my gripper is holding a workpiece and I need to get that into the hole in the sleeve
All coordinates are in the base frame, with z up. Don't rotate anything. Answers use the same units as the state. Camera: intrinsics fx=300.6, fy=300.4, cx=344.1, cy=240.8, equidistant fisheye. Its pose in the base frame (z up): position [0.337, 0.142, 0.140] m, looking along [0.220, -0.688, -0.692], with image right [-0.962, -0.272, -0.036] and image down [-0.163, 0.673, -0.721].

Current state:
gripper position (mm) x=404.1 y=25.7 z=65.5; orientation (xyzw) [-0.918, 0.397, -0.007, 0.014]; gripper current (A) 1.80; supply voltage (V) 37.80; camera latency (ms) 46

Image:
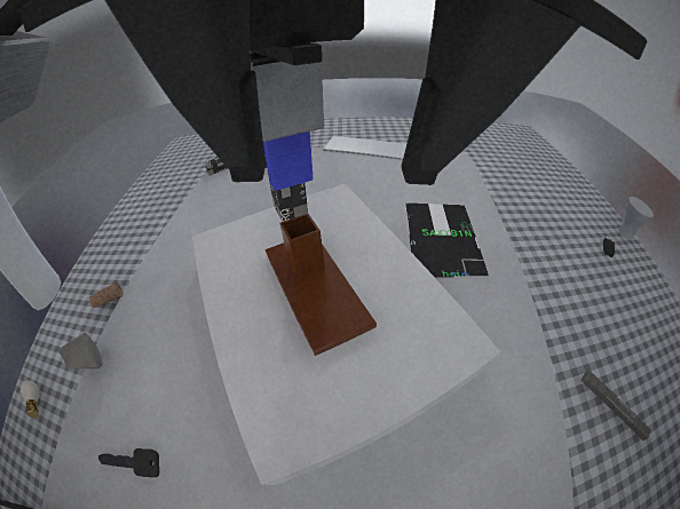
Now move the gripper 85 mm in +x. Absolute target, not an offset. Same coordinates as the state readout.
x=489.1 y=25.7 z=65.5

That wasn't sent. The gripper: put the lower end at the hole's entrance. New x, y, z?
x=401.8 y=23.5 z=52.5
